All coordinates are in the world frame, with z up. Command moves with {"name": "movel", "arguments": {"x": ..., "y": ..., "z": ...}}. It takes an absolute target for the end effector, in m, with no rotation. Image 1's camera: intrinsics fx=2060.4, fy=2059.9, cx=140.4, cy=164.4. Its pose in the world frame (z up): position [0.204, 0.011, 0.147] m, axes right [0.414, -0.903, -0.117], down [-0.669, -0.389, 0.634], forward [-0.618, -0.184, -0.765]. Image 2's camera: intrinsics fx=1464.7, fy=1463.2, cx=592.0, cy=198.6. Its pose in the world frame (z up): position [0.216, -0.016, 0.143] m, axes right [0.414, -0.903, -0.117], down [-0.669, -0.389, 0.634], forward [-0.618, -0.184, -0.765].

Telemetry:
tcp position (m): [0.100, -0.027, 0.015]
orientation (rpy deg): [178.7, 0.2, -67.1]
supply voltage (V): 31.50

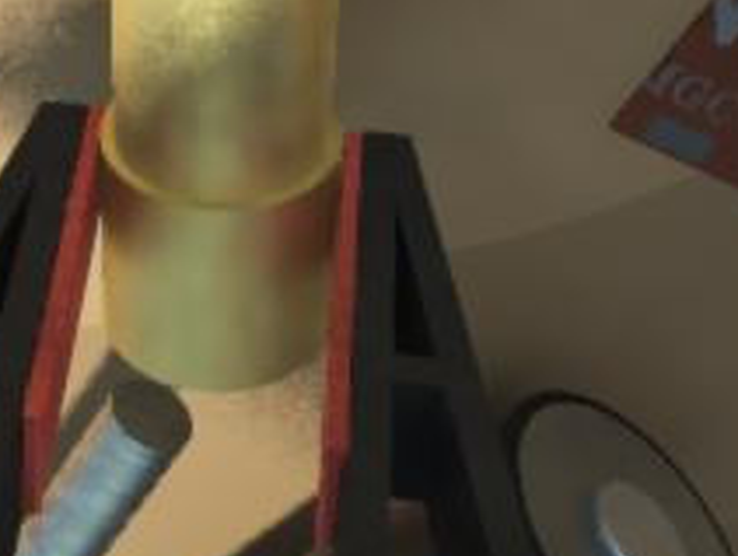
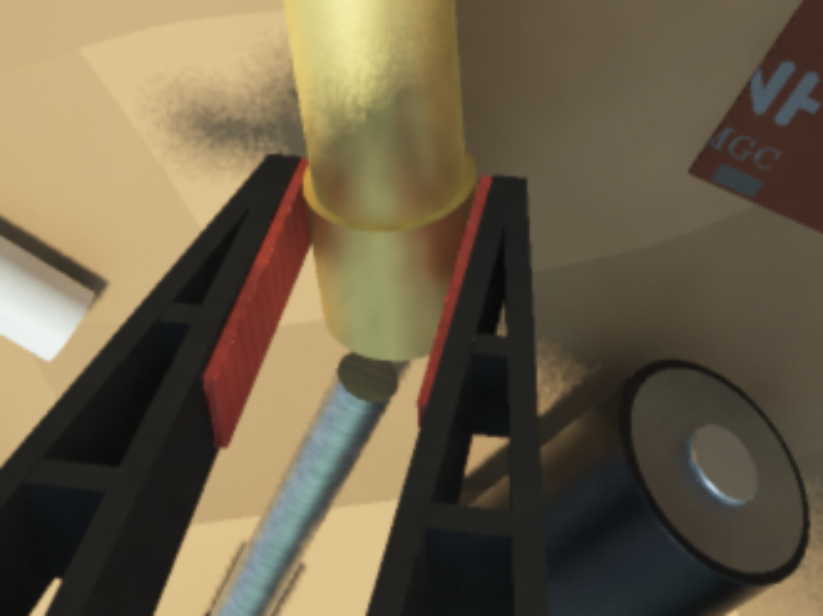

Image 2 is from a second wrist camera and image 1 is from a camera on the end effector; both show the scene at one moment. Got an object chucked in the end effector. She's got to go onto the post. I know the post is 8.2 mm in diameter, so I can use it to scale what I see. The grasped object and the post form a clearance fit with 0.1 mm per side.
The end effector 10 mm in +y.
{"name": "movel", "arguments": {"x": 0.100, "y": -0.017, "z": 0.015}}

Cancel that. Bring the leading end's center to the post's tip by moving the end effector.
{"name": "movel", "arguments": {"x": 0.087, "y": -0.027, "z": 0.016}}
